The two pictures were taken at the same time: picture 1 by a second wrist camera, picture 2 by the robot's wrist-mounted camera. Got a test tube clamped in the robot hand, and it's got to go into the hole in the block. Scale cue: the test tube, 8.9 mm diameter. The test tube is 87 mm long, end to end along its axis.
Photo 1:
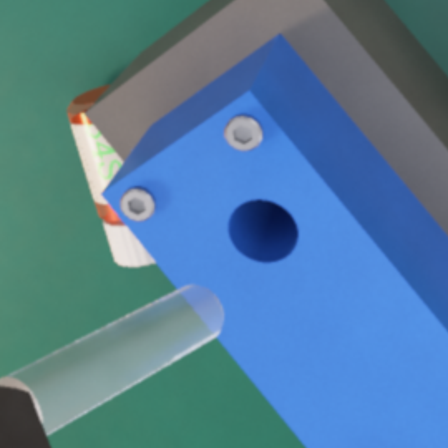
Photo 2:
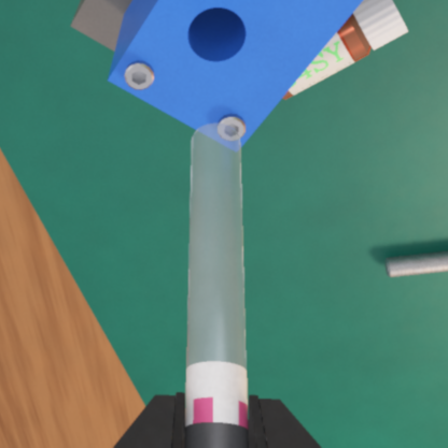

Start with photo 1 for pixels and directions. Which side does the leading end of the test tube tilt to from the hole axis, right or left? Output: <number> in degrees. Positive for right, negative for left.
22

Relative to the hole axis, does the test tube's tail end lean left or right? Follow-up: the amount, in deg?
left, 22°

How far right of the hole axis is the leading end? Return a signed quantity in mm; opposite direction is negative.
-4.6

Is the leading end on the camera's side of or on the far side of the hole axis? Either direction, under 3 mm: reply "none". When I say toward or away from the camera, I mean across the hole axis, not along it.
none
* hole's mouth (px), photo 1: (262, 231)
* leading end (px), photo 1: (201, 310)
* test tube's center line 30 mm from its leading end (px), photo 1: (82, 375)
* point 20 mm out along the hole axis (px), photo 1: (244, 281)
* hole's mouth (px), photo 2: (216, 35)
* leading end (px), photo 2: (215, 136)
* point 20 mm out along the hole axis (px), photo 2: (218, 76)
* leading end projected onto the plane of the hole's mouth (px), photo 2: (213, 54)
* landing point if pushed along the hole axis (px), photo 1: (239, 219)
